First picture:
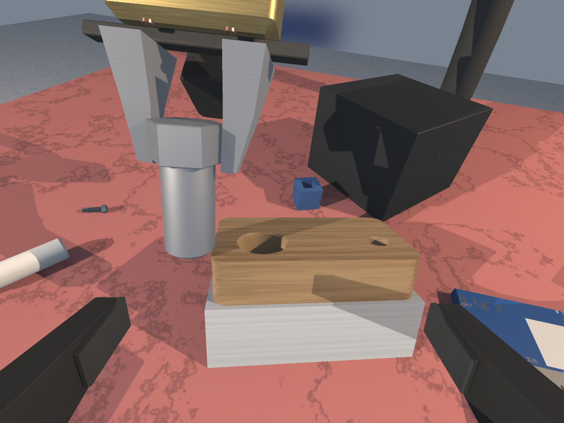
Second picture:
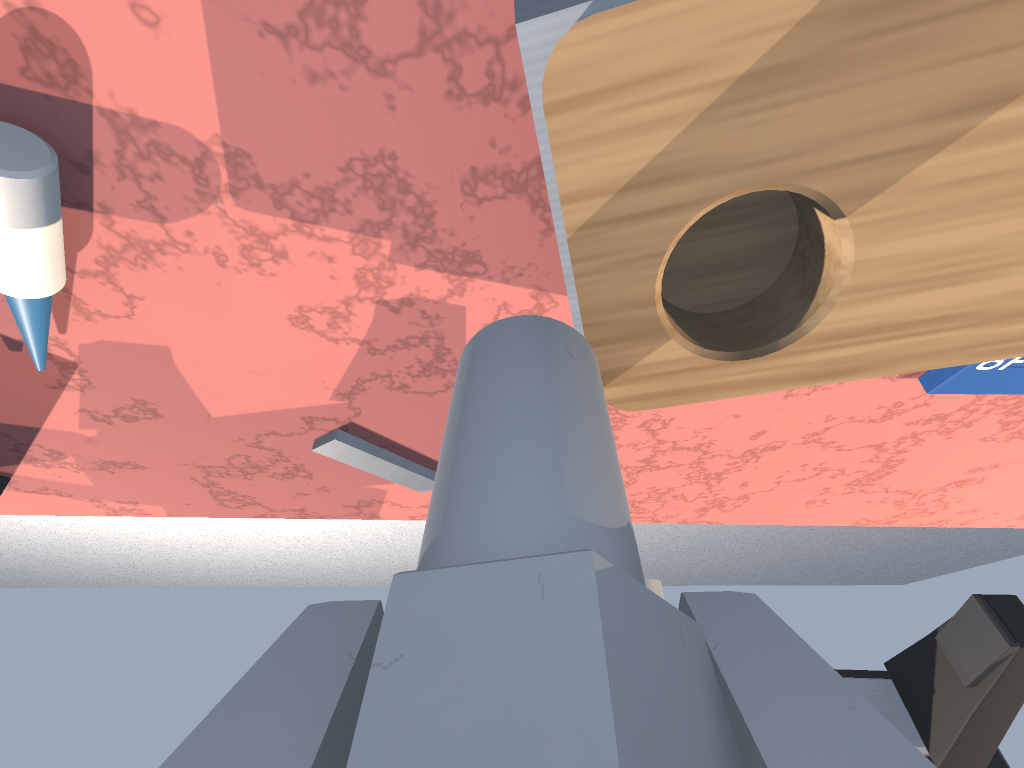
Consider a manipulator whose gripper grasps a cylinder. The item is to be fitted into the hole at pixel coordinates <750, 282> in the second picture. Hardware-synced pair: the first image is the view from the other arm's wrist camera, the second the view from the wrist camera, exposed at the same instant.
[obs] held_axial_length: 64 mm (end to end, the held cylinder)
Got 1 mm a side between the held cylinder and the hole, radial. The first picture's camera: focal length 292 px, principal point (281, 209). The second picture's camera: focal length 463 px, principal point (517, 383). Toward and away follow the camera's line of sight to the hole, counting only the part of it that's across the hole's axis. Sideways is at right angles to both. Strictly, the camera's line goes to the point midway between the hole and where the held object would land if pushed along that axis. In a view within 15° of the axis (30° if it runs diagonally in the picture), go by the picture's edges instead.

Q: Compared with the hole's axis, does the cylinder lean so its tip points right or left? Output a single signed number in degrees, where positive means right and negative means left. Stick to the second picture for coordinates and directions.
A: -2

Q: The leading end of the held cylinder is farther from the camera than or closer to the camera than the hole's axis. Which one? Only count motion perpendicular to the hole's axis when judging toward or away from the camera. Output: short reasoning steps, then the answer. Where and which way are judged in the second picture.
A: The second picture: tip at (527, 370), hole at (750, 282)
The first picture: tip at (190, 248), hole at (262, 241)
Let g be the gap along the axis, d the offset away from the second picture's camera, and s the offset to the right in the second picture
s ≈ -39.1 mm
In the second picture it looks -11.9 mm out along the axis: 0.52 g + 0.76 d + 0.39 s = -11.9
In the first picture it looks -4.0 mm out along the axis: 0.9 g - 0.42 d + 0.08 s = -4.0
Solving: g = 0.8 mm, d = 3.8 mm
Answer: farther

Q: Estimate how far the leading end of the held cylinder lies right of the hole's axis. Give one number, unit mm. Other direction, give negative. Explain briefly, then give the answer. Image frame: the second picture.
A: Tip at (527, 370), hole at (750, 282)
Gap along the axis ≈ 0.8 mm
Pushed straight in, it lands at (528, 367)
Its miss has a component of 236.2 px left
Scale that way ≈ 6.05 px/mm
Offset = 236.2 / 6.05 = 39.0 mm
Answer: -39.0

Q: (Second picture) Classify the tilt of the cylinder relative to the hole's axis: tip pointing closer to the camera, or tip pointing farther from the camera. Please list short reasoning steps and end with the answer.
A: If it were straight, the cylinder would be seen about 33° from end-on
It's seen about 36° from end-on
Its rear end leans 36 - 33 = 3° farther from the camera, so its tip points closer to the camera
Answer: closer
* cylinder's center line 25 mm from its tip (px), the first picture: (189, 203)
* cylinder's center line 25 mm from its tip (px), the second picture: (528, 475)
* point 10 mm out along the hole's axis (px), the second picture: (775, 310)
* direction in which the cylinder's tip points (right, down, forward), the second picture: [0.02, -0.61, 0.79]
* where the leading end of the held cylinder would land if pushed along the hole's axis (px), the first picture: (190, 249)
